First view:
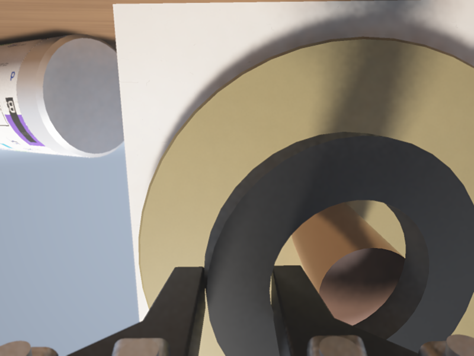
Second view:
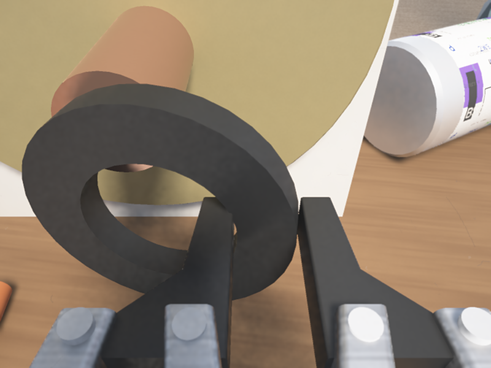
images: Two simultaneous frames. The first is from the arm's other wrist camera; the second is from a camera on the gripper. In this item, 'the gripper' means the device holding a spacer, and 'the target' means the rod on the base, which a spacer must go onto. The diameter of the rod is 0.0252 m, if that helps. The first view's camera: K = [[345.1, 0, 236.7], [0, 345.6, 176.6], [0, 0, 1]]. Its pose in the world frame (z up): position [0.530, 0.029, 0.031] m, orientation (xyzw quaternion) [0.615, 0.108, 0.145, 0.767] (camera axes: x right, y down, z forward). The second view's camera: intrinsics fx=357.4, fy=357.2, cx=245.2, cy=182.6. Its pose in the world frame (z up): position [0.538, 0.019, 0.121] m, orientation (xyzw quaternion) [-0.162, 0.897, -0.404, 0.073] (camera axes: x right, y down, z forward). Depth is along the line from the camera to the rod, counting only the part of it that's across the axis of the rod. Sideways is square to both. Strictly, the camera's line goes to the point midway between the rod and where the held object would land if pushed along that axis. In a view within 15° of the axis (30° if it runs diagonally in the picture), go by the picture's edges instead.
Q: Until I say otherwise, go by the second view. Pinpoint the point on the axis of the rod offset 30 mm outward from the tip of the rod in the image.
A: (58, 235)

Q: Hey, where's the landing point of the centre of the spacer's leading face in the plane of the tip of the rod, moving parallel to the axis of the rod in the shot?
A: (176, 174)

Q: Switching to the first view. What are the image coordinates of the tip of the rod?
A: (369, 295)

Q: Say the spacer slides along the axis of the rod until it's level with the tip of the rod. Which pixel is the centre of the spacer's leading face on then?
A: (324, 245)

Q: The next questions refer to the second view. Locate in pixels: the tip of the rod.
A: (113, 127)

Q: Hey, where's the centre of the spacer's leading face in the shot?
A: (170, 202)

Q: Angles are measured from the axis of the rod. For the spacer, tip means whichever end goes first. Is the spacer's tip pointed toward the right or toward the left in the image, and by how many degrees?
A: Toward the right, 9°

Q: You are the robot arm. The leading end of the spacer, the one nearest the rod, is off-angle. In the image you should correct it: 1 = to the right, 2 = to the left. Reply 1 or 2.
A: 2

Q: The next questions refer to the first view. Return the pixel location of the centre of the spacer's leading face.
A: (335, 263)

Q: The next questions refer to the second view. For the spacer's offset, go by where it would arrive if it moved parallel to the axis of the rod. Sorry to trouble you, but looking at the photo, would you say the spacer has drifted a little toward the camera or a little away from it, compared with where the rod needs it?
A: away

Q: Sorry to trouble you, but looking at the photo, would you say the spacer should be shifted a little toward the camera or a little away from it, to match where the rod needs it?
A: toward

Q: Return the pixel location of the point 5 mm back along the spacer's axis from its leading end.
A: (162, 219)

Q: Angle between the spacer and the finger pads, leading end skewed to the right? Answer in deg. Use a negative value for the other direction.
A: 9

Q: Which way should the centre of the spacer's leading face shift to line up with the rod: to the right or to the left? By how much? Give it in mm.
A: left, 16.3 mm

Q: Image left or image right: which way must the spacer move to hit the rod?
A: Image left

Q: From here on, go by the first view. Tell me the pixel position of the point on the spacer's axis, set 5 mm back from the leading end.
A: (346, 275)

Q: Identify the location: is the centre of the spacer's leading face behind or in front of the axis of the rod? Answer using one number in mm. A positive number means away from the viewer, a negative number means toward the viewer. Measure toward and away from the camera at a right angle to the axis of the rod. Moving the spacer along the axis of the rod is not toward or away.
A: -17.6

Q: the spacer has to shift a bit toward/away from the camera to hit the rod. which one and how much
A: away, 17.6 mm
